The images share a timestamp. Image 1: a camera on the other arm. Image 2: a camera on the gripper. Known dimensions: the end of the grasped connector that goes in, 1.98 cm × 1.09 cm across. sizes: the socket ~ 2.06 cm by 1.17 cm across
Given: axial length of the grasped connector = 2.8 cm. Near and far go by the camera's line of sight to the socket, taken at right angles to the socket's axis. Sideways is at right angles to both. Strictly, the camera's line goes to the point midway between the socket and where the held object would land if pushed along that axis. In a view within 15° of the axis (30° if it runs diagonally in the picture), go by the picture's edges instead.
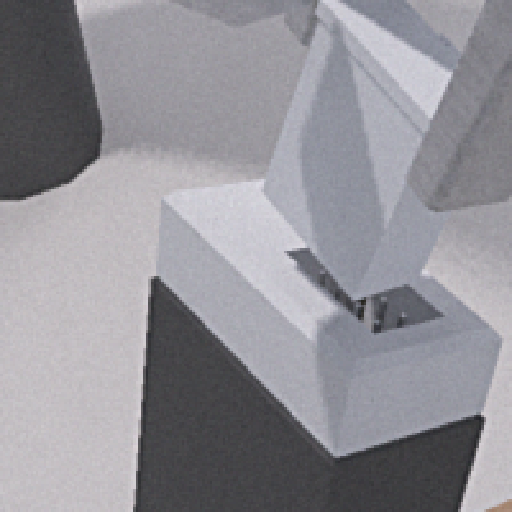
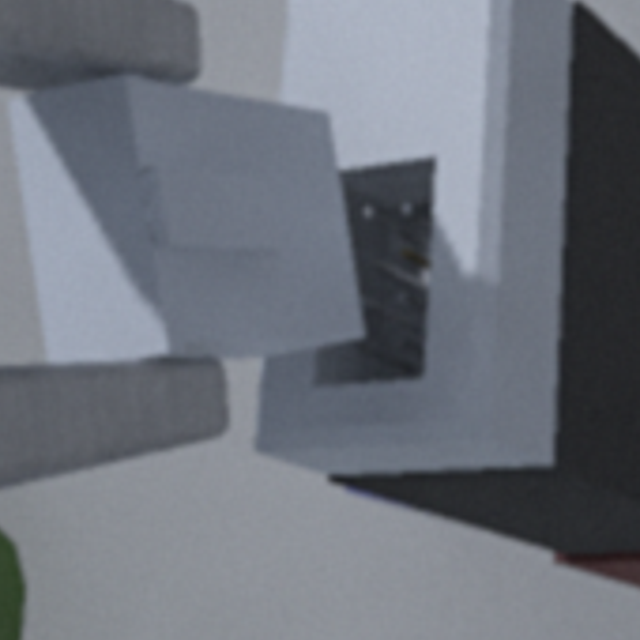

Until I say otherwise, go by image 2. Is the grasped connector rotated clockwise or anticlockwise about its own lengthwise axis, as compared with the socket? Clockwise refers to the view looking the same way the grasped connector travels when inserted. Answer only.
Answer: anticlockwise
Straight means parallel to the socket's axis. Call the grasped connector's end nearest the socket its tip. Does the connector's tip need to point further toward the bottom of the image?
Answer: Yes
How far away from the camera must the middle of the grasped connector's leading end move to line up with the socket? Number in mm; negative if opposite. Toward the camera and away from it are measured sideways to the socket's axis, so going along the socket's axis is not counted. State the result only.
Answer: -4
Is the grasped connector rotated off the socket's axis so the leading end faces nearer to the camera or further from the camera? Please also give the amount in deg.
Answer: further, 8°
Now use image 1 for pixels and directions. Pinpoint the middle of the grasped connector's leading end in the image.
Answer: [339, 237]
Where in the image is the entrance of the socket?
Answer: [364, 283]
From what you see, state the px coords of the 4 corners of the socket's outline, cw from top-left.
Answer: [284, 251], [355, 238], [445, 316], [374, 334]
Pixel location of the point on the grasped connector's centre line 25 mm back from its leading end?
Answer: [405, 78]
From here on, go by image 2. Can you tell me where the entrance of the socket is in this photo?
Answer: [374, 272]
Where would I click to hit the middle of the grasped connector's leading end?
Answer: [297, 236]
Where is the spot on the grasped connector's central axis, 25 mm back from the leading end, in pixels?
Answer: [115, 225]
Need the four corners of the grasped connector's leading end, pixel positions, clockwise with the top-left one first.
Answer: [230, 140], [331, 112], [366, 336], [264, 357]
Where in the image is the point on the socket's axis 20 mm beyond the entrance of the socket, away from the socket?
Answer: [244, 204]
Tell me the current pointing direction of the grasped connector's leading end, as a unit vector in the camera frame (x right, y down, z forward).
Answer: [0.48, -0.05, 0.88]
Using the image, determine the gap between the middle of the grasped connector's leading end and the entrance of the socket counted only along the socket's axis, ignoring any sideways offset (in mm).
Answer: 7 mm
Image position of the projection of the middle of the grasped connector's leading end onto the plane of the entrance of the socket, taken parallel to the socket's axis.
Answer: [337, 257]
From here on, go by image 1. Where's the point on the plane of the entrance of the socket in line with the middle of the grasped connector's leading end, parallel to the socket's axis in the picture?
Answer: [331, 282]
